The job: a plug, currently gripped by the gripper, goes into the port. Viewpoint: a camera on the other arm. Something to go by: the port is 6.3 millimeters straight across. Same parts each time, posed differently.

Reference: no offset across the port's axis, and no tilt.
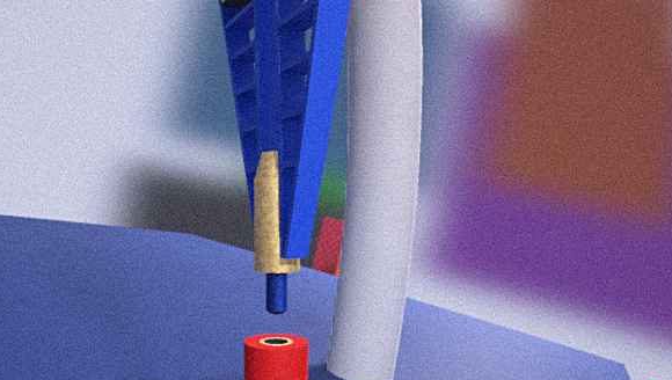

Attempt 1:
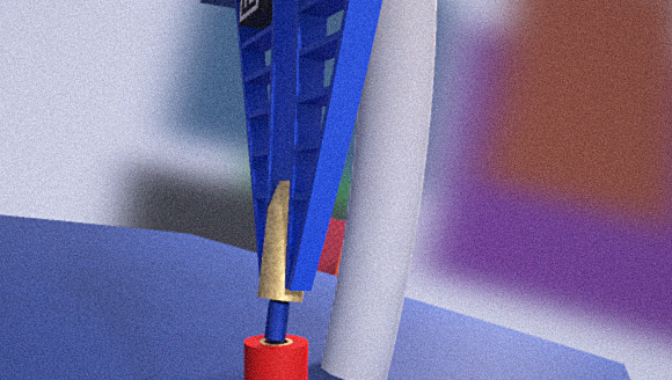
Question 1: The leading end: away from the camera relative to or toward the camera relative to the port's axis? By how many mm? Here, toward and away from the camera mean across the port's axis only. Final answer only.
Toward, 2.6 mm
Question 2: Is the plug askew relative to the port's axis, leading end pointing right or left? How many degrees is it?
Left, 7°
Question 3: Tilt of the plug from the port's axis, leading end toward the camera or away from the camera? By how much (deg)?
Toward, 8°
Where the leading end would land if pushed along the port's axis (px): (274, 344)
